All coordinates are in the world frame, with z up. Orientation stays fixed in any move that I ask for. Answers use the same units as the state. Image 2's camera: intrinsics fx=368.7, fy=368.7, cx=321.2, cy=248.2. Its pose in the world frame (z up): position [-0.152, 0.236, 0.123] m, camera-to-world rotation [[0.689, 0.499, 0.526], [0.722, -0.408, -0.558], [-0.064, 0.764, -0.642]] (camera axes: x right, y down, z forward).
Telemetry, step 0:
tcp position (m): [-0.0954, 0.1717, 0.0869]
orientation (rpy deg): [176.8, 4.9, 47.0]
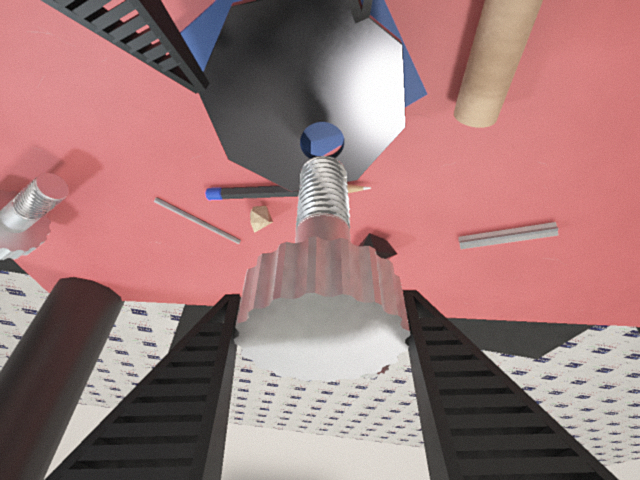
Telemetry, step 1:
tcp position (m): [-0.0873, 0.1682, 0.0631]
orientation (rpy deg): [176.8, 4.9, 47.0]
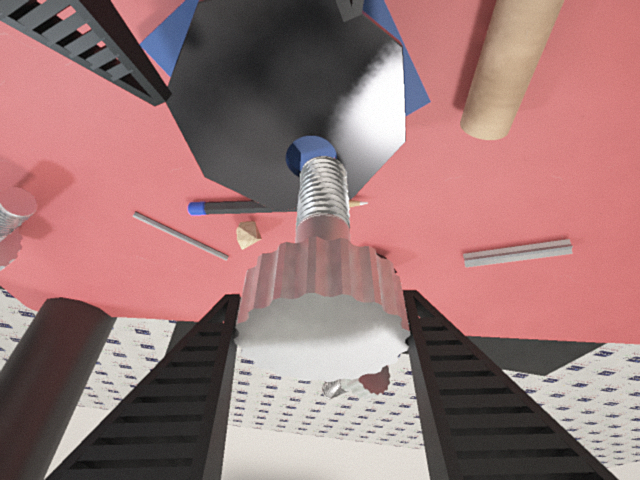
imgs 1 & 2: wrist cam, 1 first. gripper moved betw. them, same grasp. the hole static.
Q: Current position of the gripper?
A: [-0.0873, 0.1682, 0.0631]

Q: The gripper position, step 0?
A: [-0.0954, 0.1717, 0.0869]
